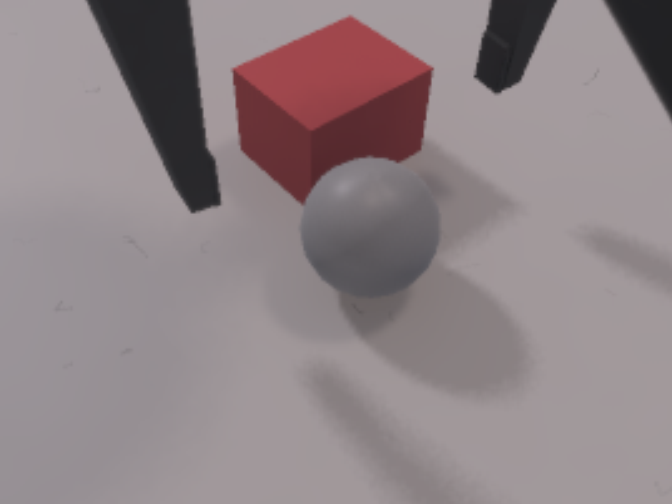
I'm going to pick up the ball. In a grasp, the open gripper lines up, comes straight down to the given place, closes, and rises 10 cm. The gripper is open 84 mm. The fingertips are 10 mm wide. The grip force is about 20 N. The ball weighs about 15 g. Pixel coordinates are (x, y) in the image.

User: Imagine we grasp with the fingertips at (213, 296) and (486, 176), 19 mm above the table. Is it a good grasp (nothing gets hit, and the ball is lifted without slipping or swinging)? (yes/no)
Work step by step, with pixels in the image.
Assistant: Way in: clear.
The fingers overlap it by 18 mm from their tips.
Width at the pads: 36 mm
Once gripped, the pads press on it about 10° from head-on.
Weight: about 15 g
Center of mass: (369, 228), 0 mm horizontally from the middle of where it's gripped
The pads can hold that.
Answer: yes
